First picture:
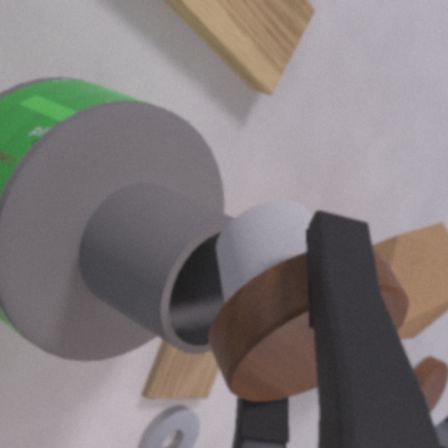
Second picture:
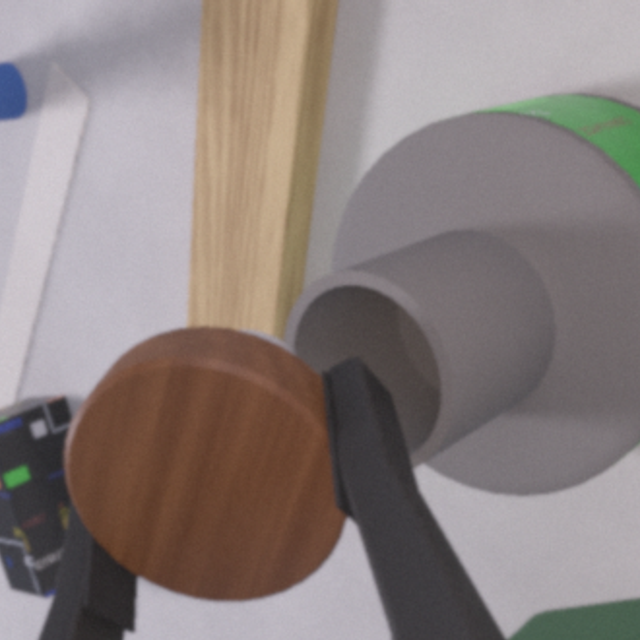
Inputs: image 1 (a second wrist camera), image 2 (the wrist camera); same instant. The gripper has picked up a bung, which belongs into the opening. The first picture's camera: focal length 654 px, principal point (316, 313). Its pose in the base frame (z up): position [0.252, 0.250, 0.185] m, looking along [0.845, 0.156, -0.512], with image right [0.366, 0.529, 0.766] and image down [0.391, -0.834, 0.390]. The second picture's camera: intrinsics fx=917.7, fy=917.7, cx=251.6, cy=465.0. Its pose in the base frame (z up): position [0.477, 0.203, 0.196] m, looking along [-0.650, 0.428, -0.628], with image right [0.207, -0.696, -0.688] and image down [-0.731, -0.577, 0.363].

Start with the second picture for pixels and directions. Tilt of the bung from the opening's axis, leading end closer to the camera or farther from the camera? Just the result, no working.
Farther

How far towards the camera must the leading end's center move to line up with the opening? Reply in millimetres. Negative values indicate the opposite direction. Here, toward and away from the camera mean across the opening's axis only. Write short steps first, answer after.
The second picture: leading end at (248, 390), opening at (362, 376)
The first picture: leading end at (262, 234), opening at (218, 289)
Let g be the gap along the axis, d the offset away from the second picture's camera, and s the offset downward in the second picture
s ≈ -6.6 mm
In the second picture it looks 20.0 mm out along the axis: 0.68 g + 0.74 d + 0.02 s = 20.0
In the first picture it looks 3.2 mm out along the axis: 0.77 g - 0.44 d - 0.45 s = 3.2
Solving: g = 10.4 mm, d = 17.7 mm
=> 17.7

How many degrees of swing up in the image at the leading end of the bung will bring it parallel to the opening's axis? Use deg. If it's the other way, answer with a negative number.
-20
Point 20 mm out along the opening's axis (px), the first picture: (273, 319)
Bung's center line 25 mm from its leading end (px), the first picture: (304, 315)
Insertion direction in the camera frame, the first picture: [-0.77, -0.39, 0.51]
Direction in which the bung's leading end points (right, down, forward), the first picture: [-0.42, -0.80, 0.42]
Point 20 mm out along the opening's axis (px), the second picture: (288, 412)
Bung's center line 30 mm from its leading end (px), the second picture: (209, 476)
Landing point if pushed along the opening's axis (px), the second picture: (285, 373)
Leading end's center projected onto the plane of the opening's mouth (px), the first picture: (233, 221)
